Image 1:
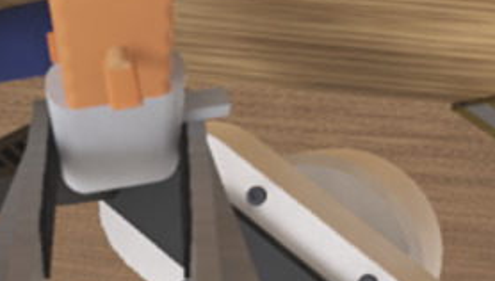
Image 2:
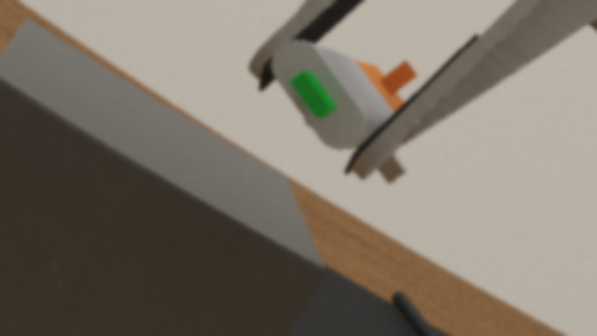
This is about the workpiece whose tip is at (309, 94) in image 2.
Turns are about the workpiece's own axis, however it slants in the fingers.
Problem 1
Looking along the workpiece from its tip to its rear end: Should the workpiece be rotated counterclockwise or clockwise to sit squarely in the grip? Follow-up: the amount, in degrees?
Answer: Counterclockwise, 10°
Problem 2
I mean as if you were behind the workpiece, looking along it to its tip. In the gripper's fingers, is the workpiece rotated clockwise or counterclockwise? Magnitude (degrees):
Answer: Counterclockwise, 10°
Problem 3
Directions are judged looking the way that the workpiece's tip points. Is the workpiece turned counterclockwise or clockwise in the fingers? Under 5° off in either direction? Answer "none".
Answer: Counterclockwise
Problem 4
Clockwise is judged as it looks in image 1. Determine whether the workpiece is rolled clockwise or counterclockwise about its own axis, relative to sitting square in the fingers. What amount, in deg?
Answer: Counterclockwise, 10°
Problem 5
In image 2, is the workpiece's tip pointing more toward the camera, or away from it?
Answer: Toward
